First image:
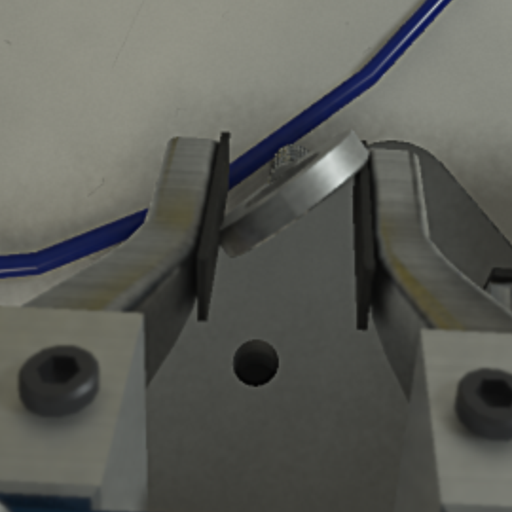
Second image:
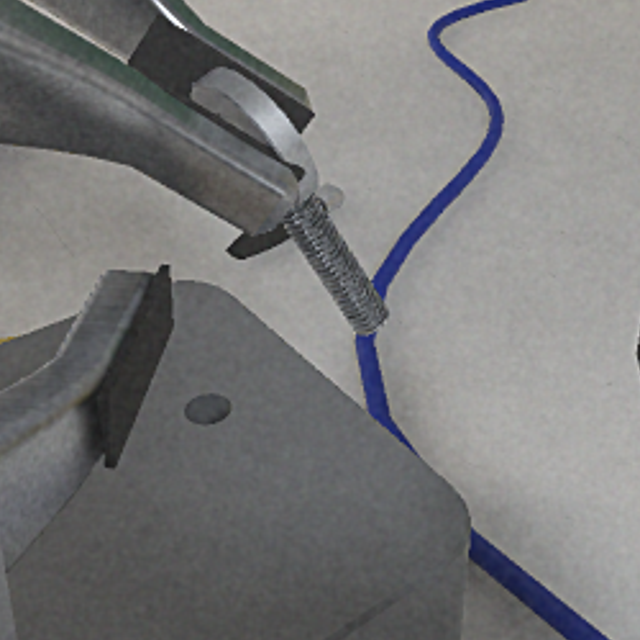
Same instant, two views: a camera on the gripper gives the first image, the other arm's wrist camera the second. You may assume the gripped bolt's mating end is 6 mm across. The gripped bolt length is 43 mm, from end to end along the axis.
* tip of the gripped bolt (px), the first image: (293, 163)
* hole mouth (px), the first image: (255, 362)
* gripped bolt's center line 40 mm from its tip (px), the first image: (289, 202)
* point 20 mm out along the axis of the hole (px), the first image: (254, 331)
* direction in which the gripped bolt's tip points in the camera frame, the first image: [-0.02, -0.02, 1.00]
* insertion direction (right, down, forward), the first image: [-0.05, 0.47, 0.88]
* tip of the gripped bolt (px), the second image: (372, 321)
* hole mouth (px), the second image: (208, 409)
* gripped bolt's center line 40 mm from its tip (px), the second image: (221, 91)
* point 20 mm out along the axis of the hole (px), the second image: (199, 303)
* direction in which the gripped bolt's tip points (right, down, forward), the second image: [0.44, 0.76, 0.47]
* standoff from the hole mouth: 0.0202 m
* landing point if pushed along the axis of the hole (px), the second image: (370, 428)
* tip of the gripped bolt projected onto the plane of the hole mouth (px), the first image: (290, 210)
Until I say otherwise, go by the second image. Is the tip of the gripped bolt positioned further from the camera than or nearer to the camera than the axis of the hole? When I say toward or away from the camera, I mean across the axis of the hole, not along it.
nearer
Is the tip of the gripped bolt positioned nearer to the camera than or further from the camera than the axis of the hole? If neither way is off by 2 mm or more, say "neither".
nearer
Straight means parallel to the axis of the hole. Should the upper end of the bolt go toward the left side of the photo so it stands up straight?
No
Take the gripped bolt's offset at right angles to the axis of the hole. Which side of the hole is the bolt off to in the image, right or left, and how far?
Right, 24.6 mm
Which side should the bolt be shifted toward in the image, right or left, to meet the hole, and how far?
Left, 24.6 mm
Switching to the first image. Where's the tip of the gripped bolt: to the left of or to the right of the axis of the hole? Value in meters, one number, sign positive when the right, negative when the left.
0.0049
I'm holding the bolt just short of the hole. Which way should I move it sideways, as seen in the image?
Left.
